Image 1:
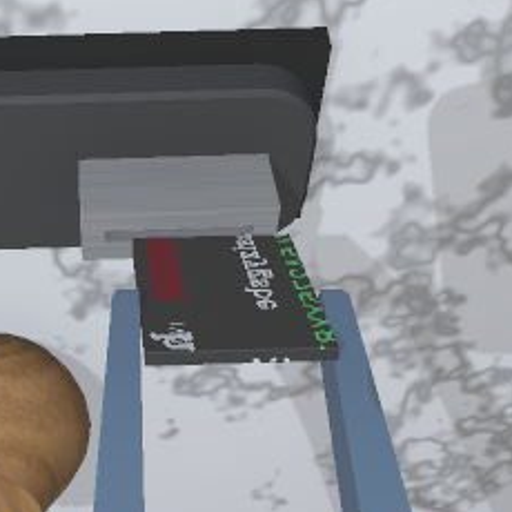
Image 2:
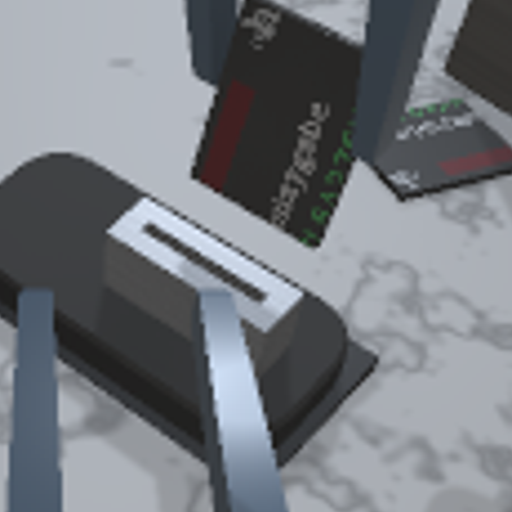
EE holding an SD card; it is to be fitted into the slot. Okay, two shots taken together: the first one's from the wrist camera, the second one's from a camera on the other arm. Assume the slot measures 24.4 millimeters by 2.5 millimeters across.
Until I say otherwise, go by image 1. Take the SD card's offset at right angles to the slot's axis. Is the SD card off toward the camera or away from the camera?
toward the camera
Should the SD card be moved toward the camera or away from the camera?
away from the camera
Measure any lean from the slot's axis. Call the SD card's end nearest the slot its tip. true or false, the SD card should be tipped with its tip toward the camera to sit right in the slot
true
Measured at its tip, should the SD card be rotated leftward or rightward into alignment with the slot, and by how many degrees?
Rightward, 2°
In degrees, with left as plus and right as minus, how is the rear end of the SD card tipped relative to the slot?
-2°
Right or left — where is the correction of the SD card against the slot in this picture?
Left
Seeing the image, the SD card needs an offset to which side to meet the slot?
The left
